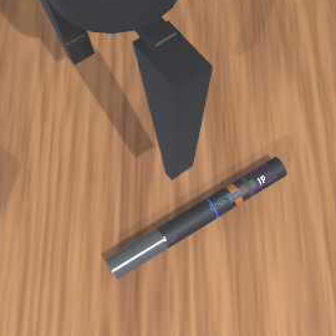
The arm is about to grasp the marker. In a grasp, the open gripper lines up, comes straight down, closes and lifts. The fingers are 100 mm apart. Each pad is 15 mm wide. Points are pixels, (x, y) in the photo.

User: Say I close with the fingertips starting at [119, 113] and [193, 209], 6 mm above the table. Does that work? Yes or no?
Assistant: No
